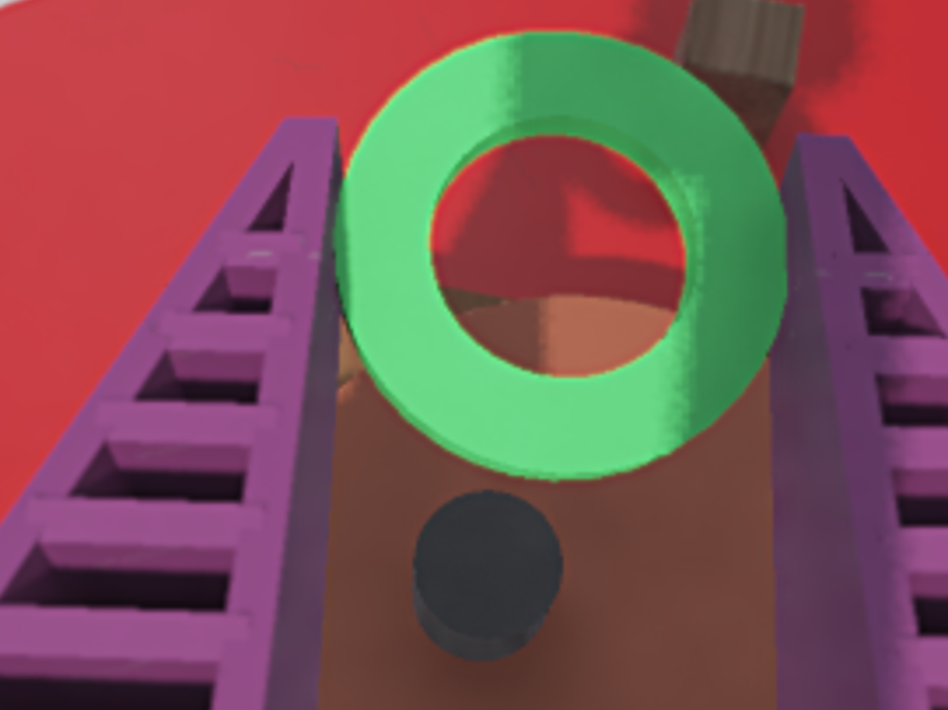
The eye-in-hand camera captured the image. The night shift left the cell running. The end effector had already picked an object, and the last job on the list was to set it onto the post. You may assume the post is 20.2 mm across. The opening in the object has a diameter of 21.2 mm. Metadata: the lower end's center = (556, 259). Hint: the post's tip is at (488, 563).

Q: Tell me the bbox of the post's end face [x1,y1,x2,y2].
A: [413, 490, 562, 639]
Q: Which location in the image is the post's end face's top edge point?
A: (488, 490)
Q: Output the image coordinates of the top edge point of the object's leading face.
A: (557, 52)
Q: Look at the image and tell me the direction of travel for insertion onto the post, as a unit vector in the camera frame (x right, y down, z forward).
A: [-0.05, 0.37, 0.93]
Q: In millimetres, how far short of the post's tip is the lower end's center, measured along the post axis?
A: Unclear when looking along the axis: about 80 to 102 mm. A side view would help.
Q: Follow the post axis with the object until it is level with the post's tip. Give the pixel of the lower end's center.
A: (491, 521)
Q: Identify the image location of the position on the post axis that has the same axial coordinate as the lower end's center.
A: (552, 325)
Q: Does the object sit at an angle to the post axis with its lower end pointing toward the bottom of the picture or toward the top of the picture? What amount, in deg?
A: 8° up
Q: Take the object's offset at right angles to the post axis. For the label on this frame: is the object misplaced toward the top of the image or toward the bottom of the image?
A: Top
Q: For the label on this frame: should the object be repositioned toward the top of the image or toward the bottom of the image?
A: Bottom
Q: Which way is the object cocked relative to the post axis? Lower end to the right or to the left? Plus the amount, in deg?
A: 2° left
